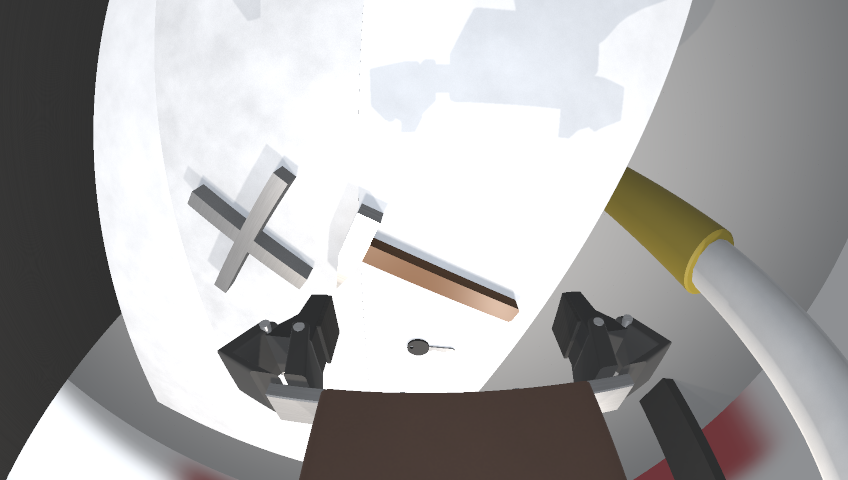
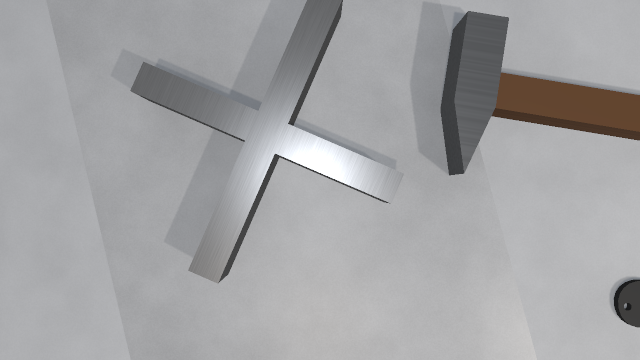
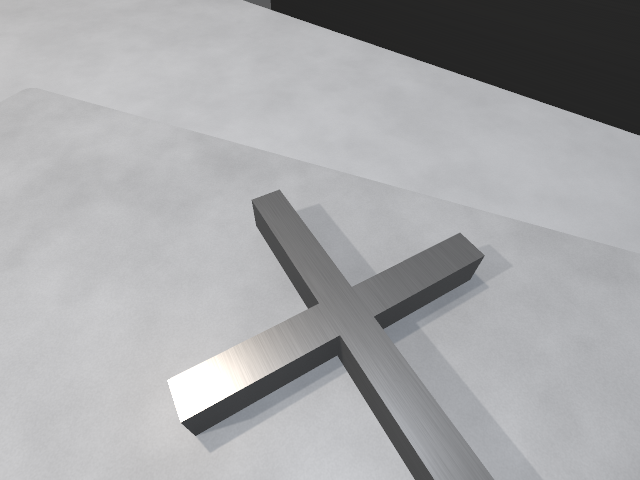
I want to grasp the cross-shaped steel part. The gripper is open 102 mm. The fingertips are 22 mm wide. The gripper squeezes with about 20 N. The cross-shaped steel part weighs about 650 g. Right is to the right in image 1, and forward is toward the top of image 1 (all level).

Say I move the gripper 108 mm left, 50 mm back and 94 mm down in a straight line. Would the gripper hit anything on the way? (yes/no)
no
